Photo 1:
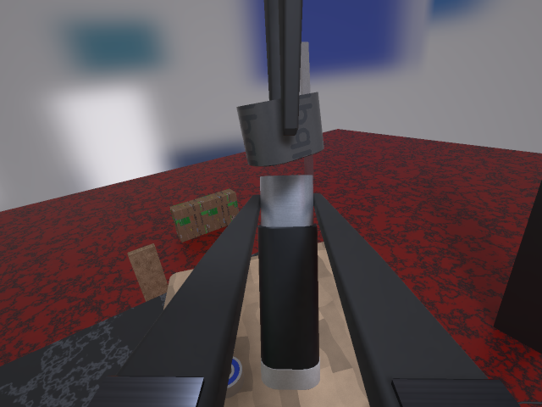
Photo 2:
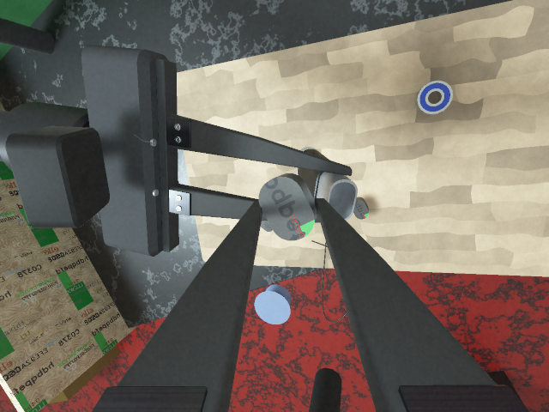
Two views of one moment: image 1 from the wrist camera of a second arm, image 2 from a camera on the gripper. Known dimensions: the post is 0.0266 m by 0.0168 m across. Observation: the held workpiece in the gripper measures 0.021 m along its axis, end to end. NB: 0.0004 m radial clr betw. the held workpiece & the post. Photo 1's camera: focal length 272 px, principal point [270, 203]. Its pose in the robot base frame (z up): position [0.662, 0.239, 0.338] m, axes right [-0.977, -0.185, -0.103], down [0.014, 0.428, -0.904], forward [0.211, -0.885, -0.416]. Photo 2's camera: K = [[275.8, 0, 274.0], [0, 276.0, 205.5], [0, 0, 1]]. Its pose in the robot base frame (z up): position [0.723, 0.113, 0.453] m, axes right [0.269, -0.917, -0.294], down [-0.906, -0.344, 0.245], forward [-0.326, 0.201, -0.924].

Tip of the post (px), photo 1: [286, 176]
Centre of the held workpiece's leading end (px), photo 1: [286, 155]
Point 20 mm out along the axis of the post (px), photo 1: [285, 136]
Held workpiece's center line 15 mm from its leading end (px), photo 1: [280, 116]
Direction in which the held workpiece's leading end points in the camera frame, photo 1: [0.17, 0.92, 0.34]
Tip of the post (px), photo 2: [341, 201]
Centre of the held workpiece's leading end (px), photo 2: [293, 201]
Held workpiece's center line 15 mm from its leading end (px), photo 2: [288, 206]
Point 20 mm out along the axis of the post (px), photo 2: [353, 214]
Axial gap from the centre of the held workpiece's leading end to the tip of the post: 6 mm
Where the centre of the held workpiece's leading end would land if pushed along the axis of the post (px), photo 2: [291, 197]
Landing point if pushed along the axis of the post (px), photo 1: [286, 172]
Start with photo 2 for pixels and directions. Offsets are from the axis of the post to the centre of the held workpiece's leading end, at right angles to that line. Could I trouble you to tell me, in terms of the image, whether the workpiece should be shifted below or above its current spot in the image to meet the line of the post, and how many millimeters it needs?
Below, 3 mm
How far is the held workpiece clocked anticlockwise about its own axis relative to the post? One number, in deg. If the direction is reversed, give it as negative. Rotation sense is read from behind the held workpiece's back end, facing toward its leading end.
36
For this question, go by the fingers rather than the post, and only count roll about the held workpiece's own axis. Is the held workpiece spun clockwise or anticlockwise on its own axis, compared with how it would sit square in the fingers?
Anticlockwise
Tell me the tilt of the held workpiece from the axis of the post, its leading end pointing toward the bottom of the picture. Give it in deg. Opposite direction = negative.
10
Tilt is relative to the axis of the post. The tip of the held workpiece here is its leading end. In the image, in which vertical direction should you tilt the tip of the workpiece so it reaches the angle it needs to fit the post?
Up
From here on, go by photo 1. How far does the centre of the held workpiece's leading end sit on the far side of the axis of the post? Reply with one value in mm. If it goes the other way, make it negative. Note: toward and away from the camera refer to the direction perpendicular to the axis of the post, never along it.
-30
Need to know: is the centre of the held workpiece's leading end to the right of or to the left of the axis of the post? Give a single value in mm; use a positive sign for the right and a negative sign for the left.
0
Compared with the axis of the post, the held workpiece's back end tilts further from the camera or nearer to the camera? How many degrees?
Nearer, 18°
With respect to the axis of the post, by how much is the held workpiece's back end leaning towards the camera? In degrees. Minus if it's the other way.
18
